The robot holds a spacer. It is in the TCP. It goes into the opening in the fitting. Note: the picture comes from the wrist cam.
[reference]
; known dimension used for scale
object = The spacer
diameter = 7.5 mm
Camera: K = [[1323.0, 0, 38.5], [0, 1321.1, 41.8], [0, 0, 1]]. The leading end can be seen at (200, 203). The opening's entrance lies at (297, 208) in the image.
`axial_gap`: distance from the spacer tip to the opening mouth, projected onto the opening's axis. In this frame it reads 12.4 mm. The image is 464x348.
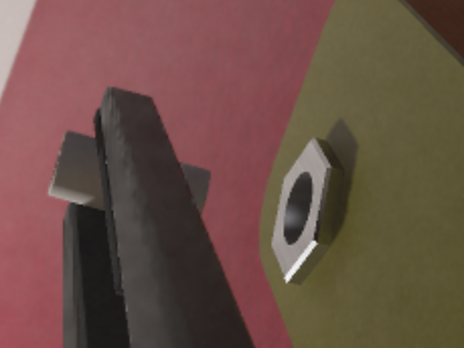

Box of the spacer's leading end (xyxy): [190, 170, 210, 235]
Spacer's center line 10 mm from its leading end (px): (112, 178)
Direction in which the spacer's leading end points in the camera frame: [0.96, 0.27, -0.02]
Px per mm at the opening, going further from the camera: 2.8
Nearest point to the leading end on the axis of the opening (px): (194, 181)
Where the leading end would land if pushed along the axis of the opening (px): (307, 229)
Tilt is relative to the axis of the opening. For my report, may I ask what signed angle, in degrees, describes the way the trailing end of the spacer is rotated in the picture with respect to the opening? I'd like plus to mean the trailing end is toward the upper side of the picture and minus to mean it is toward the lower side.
+1.7°
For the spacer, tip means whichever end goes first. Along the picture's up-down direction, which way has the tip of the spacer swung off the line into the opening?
Downward
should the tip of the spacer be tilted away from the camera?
yes
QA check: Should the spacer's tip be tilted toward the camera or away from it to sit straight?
The tip should be tilted 7.1° away from the camera.
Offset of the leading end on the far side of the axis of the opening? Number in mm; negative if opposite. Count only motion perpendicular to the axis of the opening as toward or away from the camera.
-4.8
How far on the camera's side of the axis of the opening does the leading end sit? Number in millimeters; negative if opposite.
4.8
